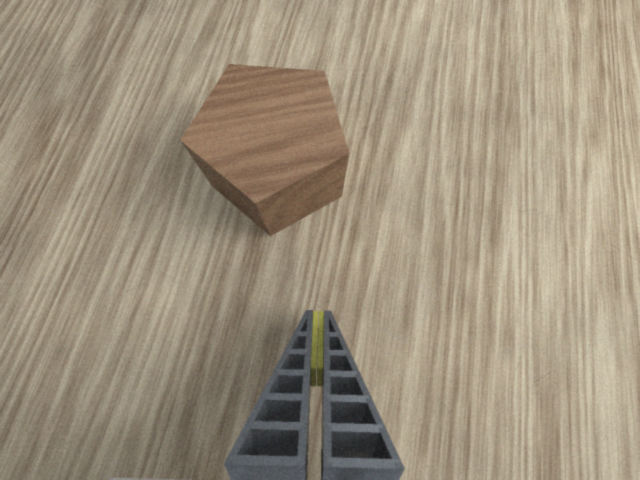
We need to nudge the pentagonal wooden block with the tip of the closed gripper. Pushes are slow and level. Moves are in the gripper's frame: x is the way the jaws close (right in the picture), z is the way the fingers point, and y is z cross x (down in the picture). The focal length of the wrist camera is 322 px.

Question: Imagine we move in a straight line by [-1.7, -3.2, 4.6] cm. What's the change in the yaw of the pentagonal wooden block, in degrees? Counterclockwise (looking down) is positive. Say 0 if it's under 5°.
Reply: 0
